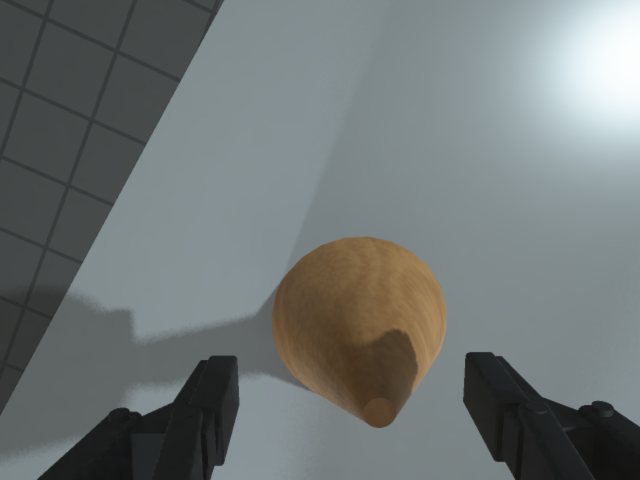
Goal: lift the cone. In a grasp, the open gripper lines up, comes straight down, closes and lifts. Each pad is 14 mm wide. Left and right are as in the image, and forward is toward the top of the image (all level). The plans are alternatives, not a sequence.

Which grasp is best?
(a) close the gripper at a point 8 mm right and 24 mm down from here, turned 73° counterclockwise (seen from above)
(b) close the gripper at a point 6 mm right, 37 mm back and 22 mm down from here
(a)

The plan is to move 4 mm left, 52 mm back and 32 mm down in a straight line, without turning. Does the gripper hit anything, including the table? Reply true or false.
false

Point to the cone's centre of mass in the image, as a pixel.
(363, 342)

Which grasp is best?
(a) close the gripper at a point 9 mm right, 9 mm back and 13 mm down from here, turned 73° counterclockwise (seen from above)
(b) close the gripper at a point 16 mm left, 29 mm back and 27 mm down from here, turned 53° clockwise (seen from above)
(a)

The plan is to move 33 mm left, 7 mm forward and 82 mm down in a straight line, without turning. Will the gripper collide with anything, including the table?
Yes

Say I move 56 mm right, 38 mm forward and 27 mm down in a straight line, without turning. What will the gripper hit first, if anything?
Nothing
